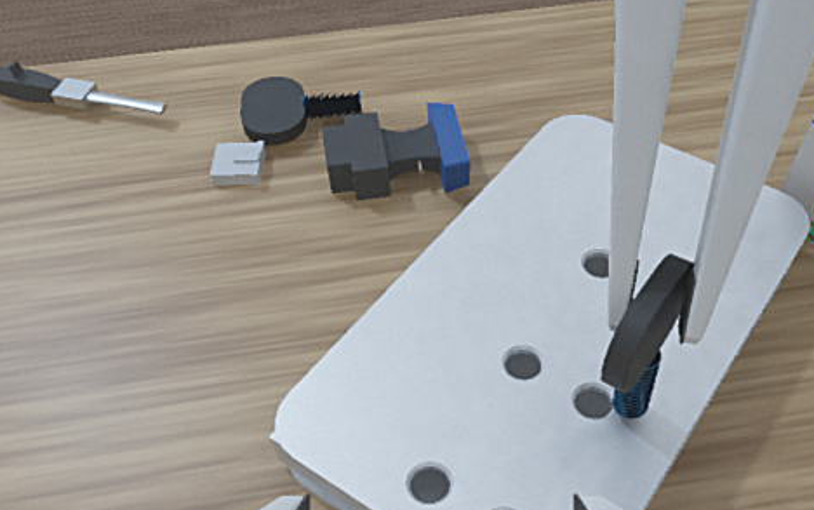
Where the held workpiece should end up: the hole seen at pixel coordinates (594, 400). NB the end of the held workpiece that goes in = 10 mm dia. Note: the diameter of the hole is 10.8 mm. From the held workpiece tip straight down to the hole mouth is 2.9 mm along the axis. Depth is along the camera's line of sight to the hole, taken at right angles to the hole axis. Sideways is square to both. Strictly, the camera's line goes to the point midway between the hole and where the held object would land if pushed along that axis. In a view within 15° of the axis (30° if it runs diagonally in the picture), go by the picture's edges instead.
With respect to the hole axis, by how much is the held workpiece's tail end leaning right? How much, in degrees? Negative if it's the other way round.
-3

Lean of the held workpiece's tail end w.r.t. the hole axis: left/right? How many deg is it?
Left, 3 degrees

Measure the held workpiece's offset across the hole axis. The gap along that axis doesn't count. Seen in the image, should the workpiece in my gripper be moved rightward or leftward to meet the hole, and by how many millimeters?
Leftward, 9.6 mm

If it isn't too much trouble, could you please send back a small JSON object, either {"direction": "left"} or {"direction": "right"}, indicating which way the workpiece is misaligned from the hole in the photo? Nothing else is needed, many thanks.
{"direction": "right"}

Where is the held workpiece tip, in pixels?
[630, 404]

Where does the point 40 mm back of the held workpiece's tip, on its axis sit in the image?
[652, 309]

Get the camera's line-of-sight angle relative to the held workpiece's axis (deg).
34 degrees

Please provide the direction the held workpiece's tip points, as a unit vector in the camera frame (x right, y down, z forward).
[0.07, 0.56, 0.82]

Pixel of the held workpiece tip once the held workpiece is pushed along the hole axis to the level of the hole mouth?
[628, 410]

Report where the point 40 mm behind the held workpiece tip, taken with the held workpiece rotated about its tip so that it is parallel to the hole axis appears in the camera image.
[663, 311]

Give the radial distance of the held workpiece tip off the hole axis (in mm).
9.6 mm
